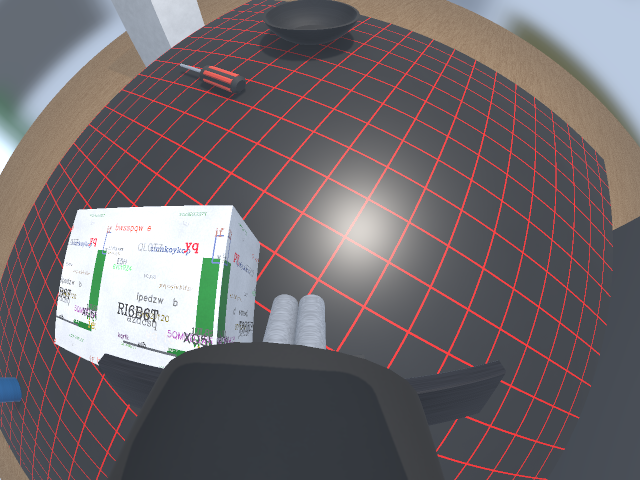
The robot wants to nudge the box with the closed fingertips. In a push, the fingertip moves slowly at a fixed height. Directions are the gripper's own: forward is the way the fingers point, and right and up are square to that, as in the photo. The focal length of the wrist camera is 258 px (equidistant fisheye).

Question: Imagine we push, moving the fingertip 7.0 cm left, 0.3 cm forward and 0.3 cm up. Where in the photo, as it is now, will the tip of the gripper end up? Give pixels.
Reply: (164, 296)

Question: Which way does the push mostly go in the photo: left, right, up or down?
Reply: left

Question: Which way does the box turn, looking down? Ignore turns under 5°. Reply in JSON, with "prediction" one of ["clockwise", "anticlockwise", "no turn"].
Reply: {"prediction": "no turn"}

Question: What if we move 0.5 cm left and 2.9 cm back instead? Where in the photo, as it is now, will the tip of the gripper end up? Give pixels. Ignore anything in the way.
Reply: (279, 357)

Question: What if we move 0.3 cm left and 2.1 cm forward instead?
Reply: (295, 286)
